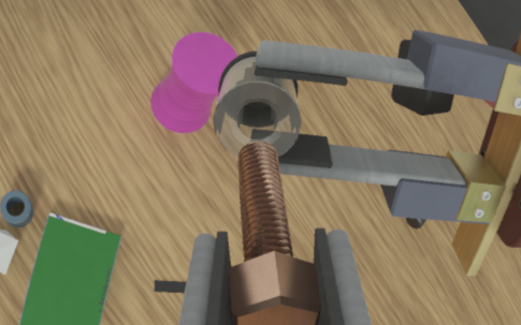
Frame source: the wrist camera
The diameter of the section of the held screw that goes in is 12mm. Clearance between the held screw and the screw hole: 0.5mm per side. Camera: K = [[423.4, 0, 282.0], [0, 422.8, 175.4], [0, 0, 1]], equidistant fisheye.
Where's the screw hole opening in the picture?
(257, 123)
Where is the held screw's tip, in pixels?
(257, 155)
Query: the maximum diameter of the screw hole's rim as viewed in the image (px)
42 px
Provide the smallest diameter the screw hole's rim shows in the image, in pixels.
38 px
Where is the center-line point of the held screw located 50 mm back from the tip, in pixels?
(274, 305)
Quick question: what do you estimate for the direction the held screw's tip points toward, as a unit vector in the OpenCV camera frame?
[-0.11, -0.68, 0.72]
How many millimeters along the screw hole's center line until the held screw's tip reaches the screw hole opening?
10 mm
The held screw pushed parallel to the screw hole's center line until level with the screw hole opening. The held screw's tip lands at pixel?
(257, 140)
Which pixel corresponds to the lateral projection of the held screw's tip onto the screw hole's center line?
(256, 137)
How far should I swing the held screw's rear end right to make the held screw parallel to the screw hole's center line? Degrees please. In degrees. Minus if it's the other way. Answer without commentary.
-4.7
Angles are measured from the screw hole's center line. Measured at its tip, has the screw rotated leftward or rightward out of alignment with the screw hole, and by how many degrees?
Leftward, 4.7°
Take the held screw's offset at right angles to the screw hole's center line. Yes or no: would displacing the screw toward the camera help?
Yes
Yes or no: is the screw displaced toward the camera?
No
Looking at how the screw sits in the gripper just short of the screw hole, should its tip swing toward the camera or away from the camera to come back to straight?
Its tip should swing 12.9° away from the camera.
